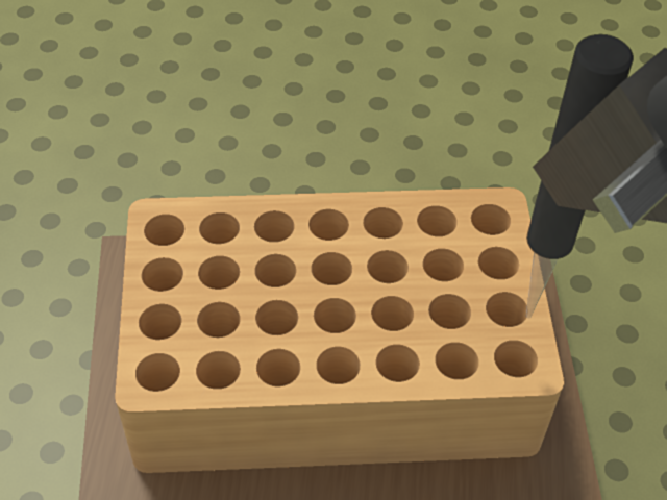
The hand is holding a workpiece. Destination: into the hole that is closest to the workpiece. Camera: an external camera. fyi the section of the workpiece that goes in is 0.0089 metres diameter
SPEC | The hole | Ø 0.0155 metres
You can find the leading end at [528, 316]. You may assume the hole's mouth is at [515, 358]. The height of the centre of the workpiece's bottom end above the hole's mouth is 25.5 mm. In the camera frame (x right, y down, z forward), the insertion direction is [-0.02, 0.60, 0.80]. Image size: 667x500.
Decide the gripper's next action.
It's lined up and straight, so guide it straight in.
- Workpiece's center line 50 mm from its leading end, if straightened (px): [555, 223]
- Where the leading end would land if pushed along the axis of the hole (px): [516, 356]
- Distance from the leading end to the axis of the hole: 1.1 mm
